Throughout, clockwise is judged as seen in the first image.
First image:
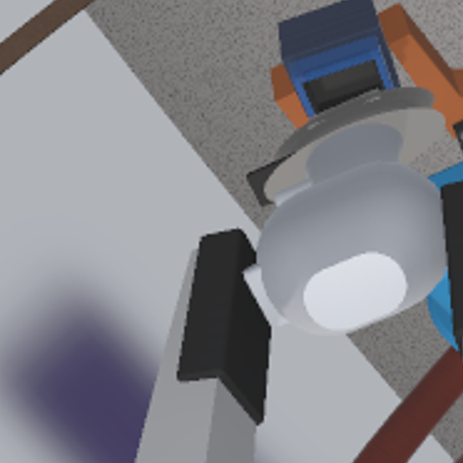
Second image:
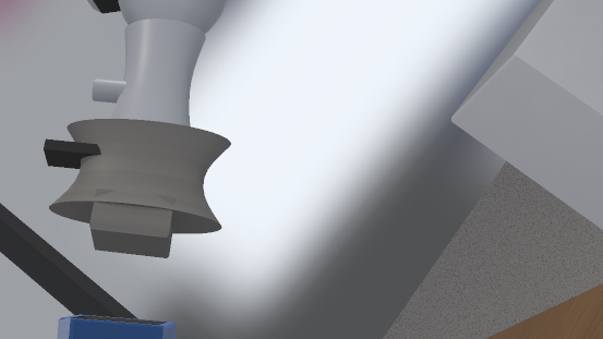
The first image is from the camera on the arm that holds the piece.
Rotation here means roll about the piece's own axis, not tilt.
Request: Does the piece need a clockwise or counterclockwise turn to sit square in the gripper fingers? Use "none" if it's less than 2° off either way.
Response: clockwise
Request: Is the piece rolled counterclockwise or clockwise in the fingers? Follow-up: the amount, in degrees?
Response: 9° counterclockwise
